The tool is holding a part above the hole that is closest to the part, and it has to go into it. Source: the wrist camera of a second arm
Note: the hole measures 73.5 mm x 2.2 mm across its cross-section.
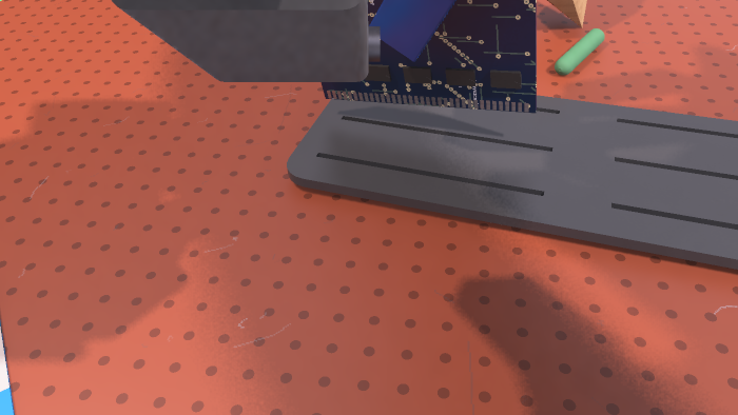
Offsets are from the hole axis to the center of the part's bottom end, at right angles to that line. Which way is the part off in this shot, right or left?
It's off to the left.
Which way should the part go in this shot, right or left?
It should go right.
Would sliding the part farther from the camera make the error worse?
Yes
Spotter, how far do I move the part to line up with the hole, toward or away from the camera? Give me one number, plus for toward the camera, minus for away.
+2 mm
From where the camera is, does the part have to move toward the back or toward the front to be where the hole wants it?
front
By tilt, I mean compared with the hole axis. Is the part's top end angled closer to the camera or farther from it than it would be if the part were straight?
It's angled closer to the camera.
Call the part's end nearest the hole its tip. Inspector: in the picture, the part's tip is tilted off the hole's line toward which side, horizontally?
Right
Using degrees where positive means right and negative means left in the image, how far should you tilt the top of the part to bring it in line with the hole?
7°
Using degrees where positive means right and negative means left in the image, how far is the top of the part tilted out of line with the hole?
-7°
